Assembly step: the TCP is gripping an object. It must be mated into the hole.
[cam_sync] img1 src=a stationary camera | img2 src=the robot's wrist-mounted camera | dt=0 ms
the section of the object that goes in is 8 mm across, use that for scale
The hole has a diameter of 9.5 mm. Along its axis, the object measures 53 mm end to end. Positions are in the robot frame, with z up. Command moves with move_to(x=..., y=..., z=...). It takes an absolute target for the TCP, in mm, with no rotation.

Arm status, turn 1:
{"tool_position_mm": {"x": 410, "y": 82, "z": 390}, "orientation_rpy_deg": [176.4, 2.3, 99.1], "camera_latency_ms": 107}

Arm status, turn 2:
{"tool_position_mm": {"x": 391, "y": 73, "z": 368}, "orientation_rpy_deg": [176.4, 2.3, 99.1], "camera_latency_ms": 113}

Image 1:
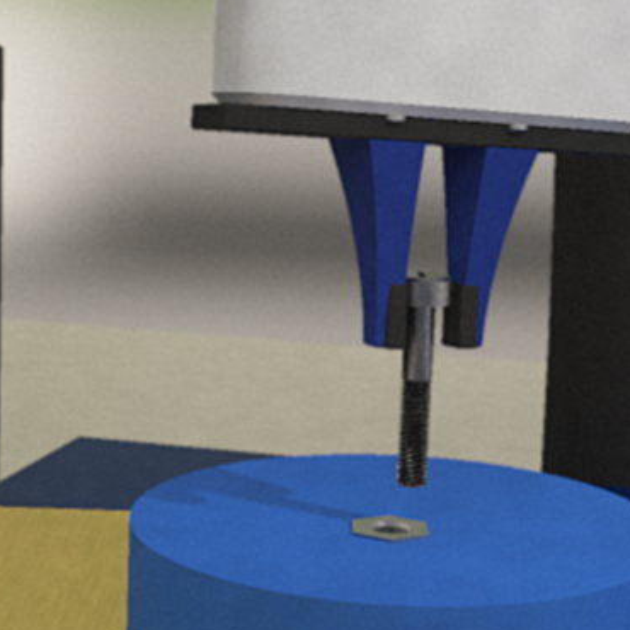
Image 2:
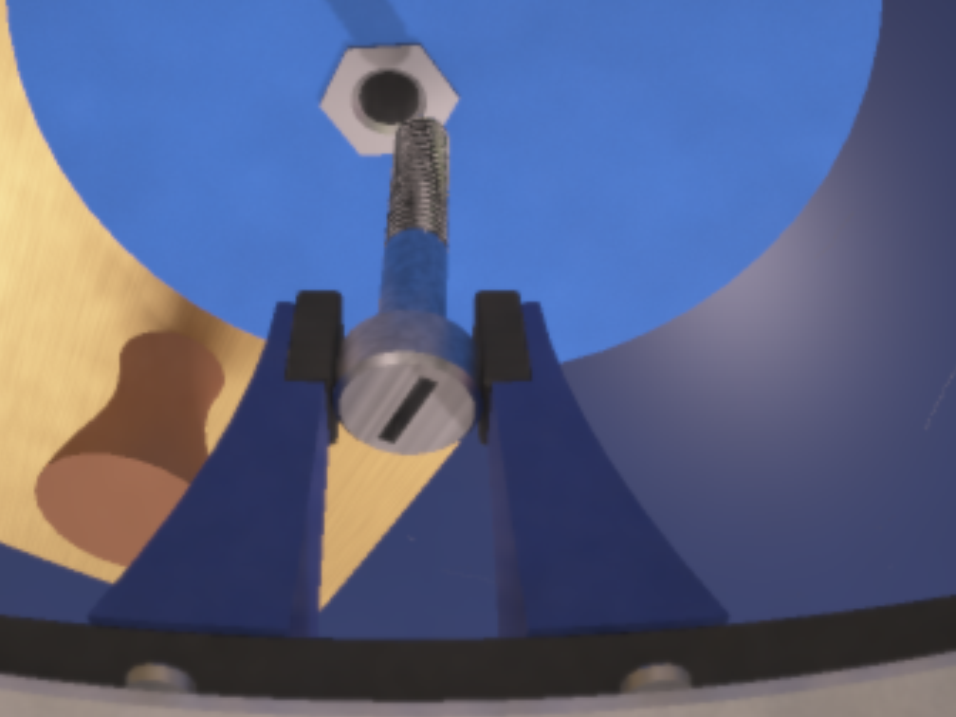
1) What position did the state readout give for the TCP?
{"x": 391, "y": 73, "z": 368}

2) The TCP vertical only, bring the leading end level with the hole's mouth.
move_to(x=391, y=73, z=357)

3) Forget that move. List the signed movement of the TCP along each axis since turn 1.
{"x": -19, "y": -9, "z": -22}
